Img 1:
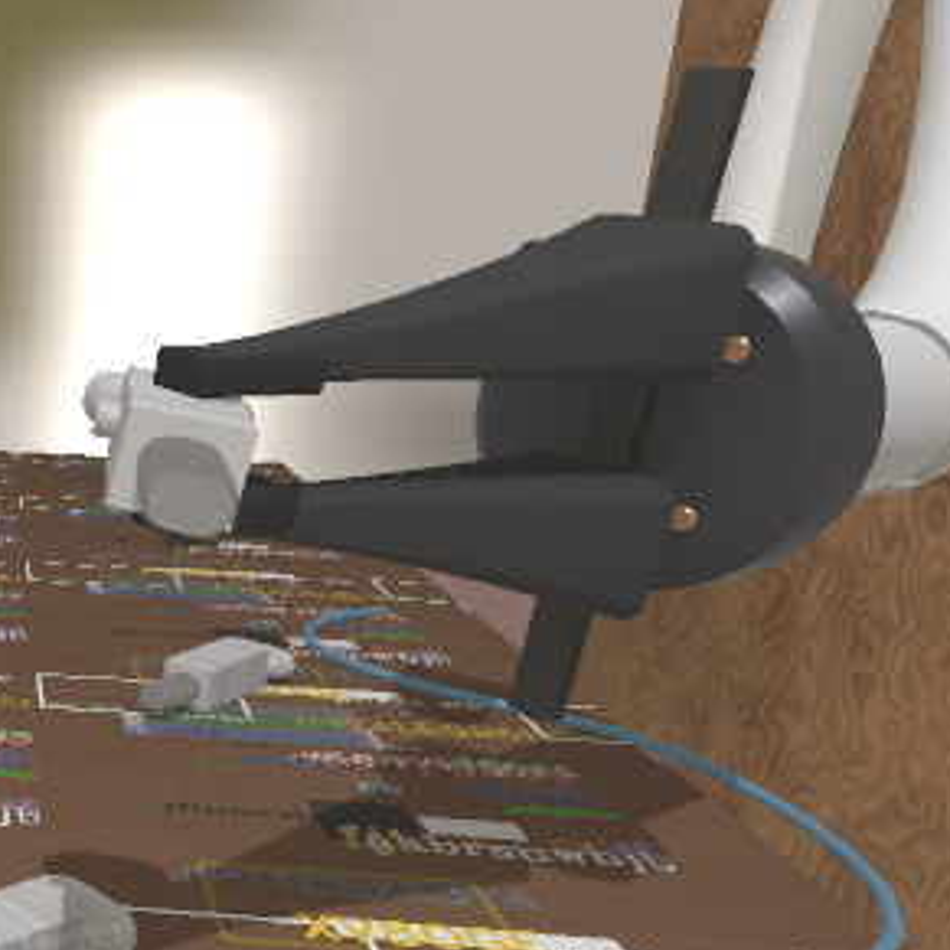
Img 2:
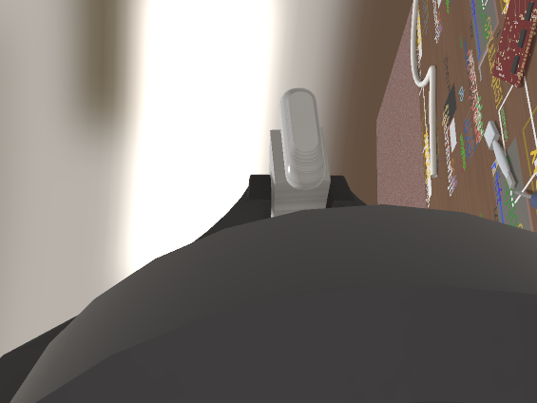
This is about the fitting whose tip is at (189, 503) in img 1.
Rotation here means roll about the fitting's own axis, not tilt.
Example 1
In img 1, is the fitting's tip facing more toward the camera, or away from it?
toward

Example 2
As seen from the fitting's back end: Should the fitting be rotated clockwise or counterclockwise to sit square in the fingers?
clockwise
